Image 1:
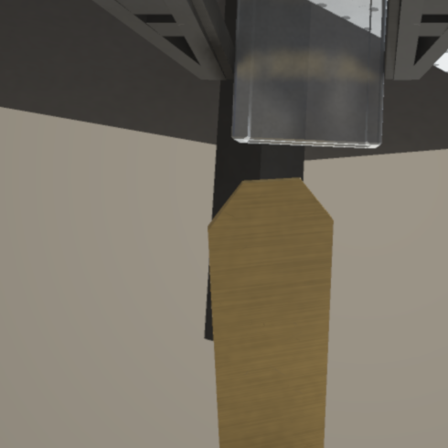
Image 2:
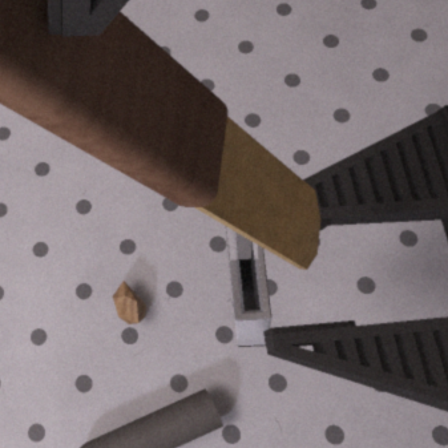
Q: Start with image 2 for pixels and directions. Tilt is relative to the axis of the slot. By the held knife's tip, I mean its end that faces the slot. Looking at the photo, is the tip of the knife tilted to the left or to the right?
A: To the right.
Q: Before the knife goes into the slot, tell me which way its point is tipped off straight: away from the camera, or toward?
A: Away
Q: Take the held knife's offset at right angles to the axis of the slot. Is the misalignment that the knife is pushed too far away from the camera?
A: Yes
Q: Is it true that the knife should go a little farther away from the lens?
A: No
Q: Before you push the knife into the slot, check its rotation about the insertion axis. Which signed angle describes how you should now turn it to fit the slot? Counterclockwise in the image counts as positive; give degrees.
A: +14°
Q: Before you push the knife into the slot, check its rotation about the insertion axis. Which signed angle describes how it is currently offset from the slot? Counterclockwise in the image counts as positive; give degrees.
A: -14°
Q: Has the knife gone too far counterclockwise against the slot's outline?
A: No
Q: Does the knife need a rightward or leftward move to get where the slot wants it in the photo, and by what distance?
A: Leftward, 17.0 mm
